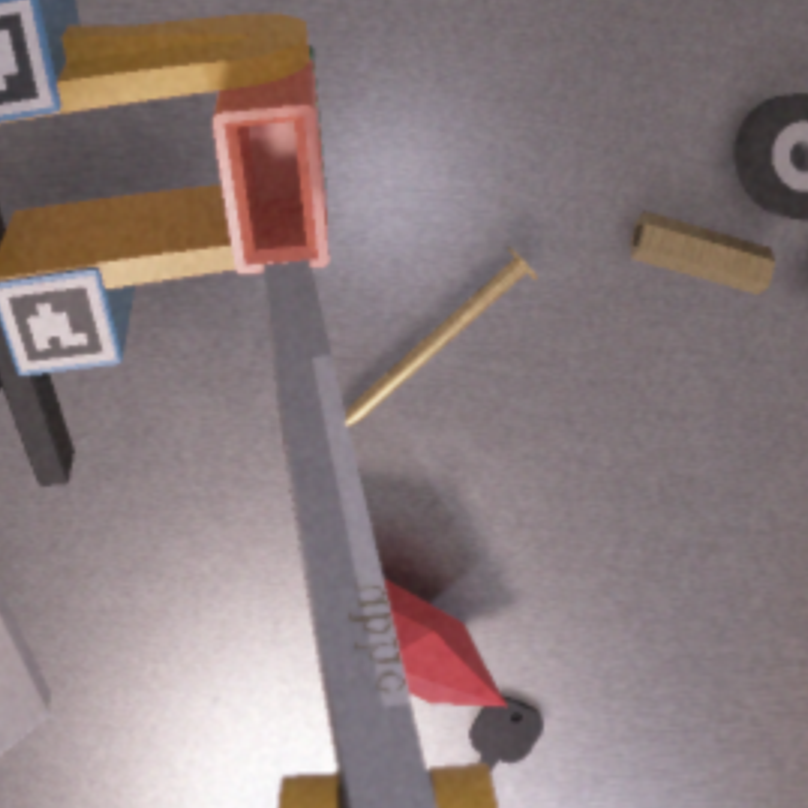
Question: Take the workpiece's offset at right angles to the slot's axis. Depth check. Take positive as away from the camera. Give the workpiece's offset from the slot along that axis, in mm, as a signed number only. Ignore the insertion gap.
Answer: +5.0
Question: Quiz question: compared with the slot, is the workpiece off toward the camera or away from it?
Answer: Away from it
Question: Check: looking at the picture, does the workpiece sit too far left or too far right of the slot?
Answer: Too far right
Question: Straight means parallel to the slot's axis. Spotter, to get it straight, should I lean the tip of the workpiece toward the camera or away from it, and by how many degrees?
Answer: Toward the camera, 3°
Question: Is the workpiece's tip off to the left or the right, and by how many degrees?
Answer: The left, 6°
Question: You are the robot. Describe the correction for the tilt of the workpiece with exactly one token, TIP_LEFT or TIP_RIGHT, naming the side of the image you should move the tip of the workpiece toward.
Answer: TIP_RIGHT
